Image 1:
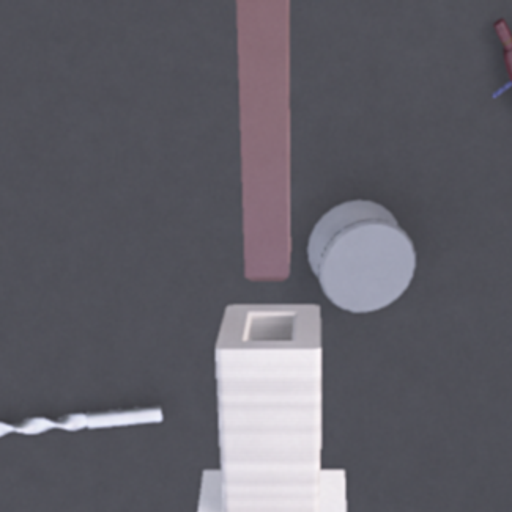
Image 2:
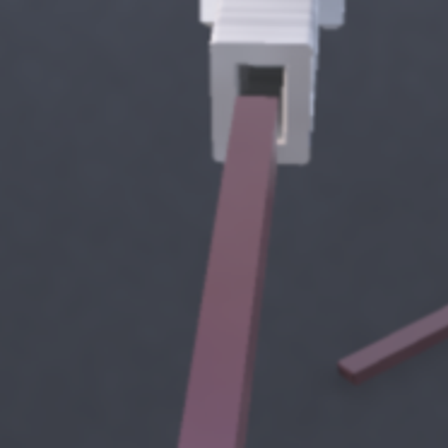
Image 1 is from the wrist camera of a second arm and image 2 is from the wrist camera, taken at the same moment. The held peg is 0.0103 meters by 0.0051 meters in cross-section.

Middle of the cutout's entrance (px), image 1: (270, 325)
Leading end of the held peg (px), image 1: (268, 269)
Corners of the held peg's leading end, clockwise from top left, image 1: (255, 257), (284, 257), (282, 281), (251, 281)
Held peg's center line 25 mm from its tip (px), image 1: (264, 49)
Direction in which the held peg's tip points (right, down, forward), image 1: [0.00, 0.87, 0.49]
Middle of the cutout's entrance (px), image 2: (261, 105)
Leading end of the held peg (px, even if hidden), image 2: (257, 131)
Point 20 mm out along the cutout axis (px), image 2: (249, 202)
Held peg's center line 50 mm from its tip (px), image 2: (219, 403)
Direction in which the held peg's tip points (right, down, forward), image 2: [0.11, -0.70, 0.70]
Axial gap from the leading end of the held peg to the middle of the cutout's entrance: 7.8 mm
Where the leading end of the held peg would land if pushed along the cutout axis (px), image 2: (261, 94)
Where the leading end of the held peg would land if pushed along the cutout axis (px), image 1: (269, 329)

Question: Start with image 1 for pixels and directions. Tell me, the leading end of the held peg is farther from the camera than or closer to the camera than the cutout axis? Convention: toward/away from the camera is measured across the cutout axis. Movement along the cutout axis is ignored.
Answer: Closer

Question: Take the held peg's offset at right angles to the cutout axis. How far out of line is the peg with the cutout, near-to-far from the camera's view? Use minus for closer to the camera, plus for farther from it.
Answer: -1.5 mm

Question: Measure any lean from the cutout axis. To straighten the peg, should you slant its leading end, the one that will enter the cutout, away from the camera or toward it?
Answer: toward

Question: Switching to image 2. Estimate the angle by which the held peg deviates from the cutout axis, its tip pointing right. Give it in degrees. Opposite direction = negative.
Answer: 0.6
